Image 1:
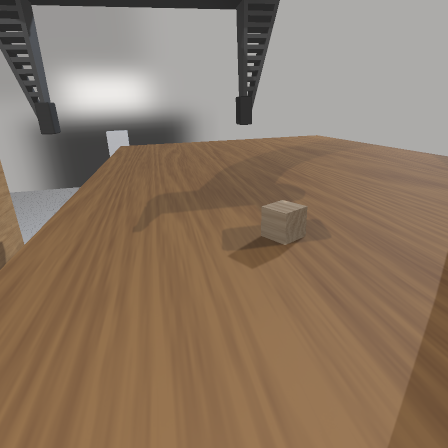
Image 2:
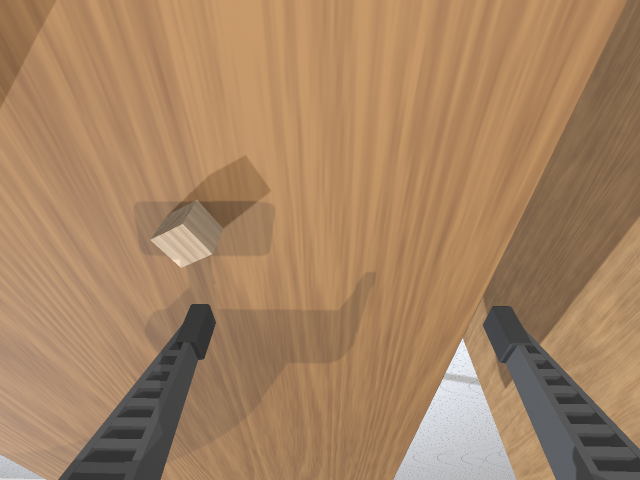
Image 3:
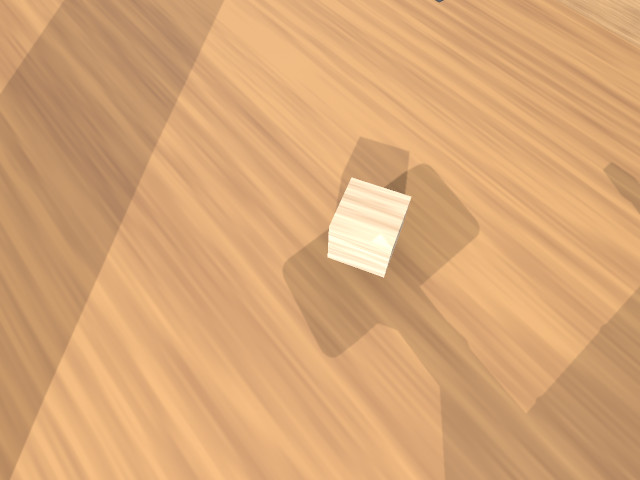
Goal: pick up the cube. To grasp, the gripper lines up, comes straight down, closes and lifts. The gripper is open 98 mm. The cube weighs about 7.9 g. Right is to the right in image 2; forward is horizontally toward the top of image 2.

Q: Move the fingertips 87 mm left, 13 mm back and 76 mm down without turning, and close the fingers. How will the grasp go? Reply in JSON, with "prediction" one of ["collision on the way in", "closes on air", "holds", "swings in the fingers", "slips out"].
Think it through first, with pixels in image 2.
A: Open fingertips: (105, 218) and (274, 218)
Their height above the table: 8 mm
Way in: clear.
The fingers overlap it by 16 mm from their tips.
Width at the pads: 26 mm
Once gripped, the pads press on it about 15° from head-on.
Weight: about 7.9 g
Center of mass: (189, 233), 8 mm horizontally from the middle of where it's gripped
The pads can hold that.
Answer: {"prediction": "holds"}

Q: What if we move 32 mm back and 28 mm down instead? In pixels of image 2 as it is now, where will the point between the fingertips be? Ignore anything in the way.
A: (342, 308)

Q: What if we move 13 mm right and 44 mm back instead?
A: (371, 376)

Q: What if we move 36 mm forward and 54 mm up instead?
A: (380, 451)

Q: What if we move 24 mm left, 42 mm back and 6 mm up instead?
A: (287, 386)
